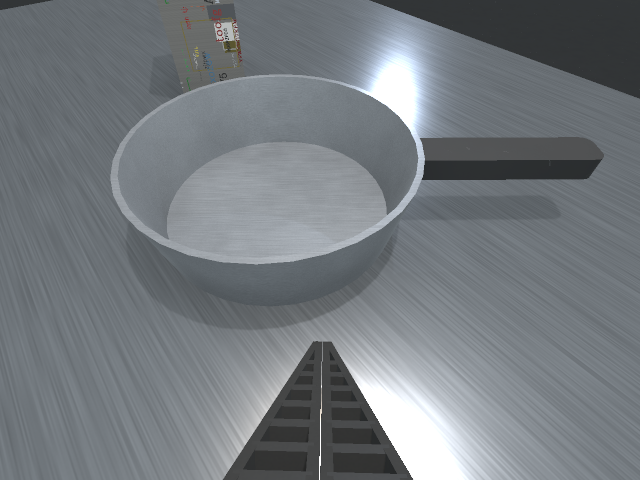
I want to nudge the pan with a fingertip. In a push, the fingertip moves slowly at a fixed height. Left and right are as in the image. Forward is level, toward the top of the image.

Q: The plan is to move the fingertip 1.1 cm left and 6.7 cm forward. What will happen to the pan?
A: It slides along with almost no turn.

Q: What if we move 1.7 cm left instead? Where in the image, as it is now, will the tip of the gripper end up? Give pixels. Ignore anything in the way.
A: (280, 350)

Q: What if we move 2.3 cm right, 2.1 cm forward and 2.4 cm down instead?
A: (368, 331)

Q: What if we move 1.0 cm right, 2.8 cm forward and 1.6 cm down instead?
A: (341, 309)

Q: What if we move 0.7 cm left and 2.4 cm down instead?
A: (306, 373)

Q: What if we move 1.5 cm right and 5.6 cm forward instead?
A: (350, 244)
